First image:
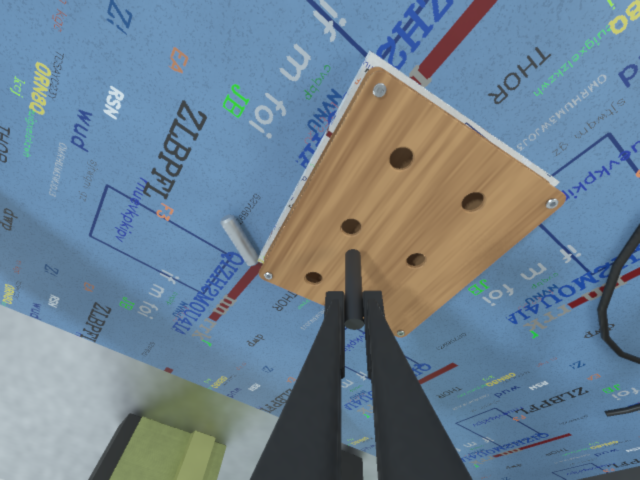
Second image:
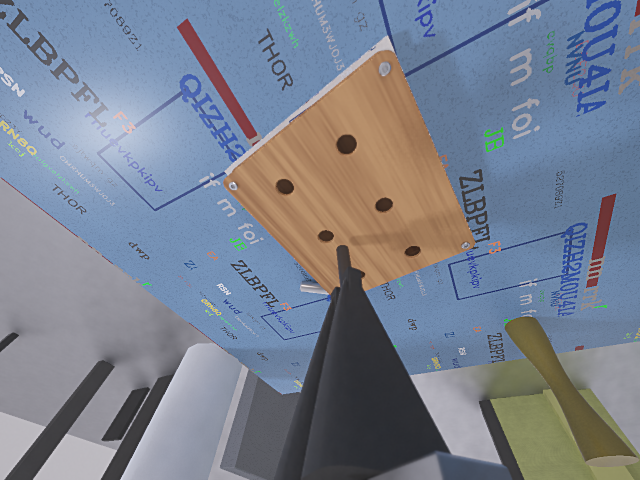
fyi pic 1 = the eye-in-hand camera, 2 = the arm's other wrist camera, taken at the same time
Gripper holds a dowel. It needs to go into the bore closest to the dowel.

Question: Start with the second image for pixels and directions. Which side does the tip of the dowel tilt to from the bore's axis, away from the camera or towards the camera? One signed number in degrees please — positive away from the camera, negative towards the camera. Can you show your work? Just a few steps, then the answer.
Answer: If it were straight, the dowel would be seen about 39° from end-on
It's seen about 41° from end-on
Its rear end leans 41 - 39 = 2° away from the camera, so its tip points towards the camera
Final answer: -2

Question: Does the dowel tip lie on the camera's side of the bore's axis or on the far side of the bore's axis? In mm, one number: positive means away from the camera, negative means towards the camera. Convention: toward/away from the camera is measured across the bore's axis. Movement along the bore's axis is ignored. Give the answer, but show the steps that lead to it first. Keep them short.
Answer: The second image: tip at (342,249), bore at (326,237)
The first image: tip at (352,254), bore at (351,228)
Let g be the gap along the axis, d the offset away from the second image's camera, and s the offset to the right in the second image
s ≈ 9.9 mm
In the second image it looks 6.5 mm out along the axis: 0.59 g + 0.81 d - 0.05 s = 6.5
In the first image it looks 0.6 mm across the axis (right is positive): -0.93 d + 0.38 s = 0.6
Solving: g = 7.2 mm, d = 3.4 mm
Final answer: 3.4

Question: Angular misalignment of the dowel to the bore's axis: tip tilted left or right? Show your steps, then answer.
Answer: Tip at (342,249)
10 mm back along its center line: (344,261)
If it were straight, that would be at (342,260)
The difference has a component of 1.6 px right
At about 1.81 px/mm, that's 1.6 / 1.81 = 0.9 mm
Its rear end leans asin(0.9 / 10) = 5° that way, so its tip points left
Final answer: Left
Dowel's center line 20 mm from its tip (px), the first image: (353,287)
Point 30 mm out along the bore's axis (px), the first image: (351,269)
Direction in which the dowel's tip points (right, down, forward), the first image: [0.06, -0.67, 0.74]
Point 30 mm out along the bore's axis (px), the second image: (323,271)
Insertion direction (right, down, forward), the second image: [0.07, -0.61, 0.79]
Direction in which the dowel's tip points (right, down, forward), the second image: [-0.02, -0.64, 0.77]
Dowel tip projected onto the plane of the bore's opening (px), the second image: (342,242)
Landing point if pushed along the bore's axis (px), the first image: (352,245)
